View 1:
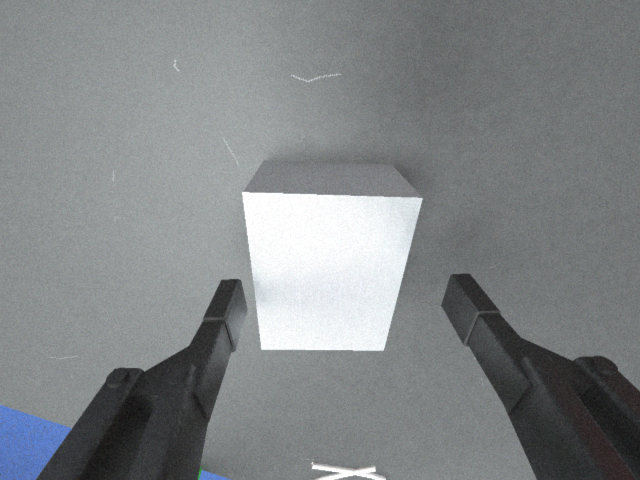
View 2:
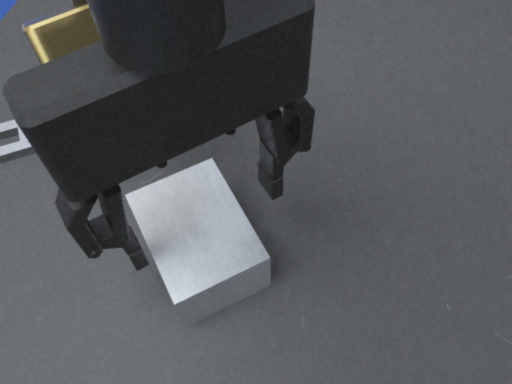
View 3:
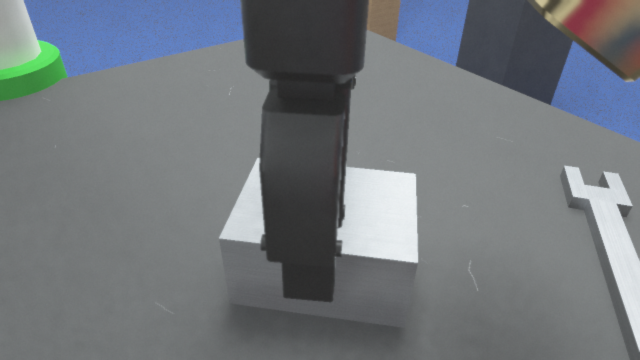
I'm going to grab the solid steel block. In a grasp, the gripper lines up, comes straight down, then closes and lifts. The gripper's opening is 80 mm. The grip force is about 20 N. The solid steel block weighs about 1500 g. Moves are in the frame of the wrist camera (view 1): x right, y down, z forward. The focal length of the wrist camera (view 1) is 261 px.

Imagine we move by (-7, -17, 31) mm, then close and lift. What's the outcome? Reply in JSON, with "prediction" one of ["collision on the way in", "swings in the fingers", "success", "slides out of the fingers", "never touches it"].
{"prediction": "success"}
